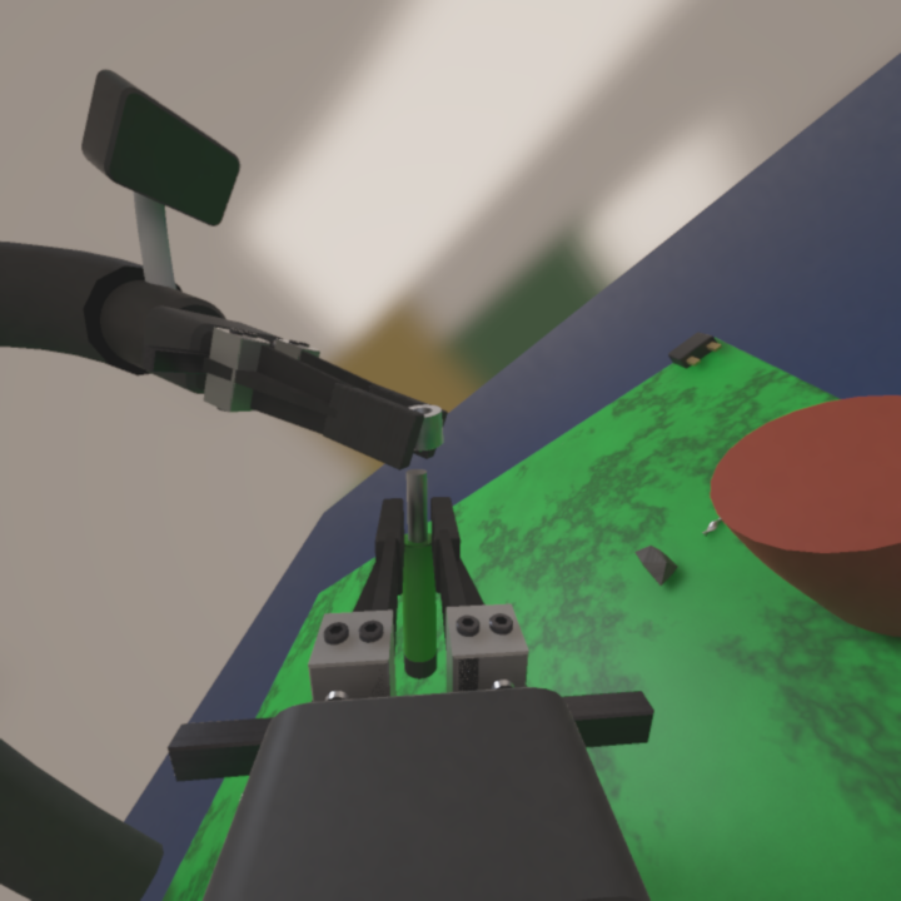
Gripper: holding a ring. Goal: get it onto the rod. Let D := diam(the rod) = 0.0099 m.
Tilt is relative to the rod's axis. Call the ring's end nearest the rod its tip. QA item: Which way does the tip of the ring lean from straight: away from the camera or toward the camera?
The tip leans 10° away from the camera.

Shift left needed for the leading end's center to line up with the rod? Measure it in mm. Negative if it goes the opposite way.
+3.9

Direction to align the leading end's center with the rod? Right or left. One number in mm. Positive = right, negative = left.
-3.9

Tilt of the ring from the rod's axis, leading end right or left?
right

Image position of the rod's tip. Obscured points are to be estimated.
(416, 471)

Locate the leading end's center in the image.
(424, 443)

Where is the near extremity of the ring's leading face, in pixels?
(425, 450)

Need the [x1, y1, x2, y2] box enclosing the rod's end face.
[406, 469, 426, 474]

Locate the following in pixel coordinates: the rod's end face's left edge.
(406, 472)

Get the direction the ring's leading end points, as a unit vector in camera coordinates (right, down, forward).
[0.07, 0.91, 0.42]

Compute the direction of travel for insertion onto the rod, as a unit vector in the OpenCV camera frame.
[0.00, 0.97, 0.24]

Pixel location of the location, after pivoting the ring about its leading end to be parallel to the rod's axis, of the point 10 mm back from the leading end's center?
(424, 421)

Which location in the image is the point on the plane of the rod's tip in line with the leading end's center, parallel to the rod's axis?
(424, 472)
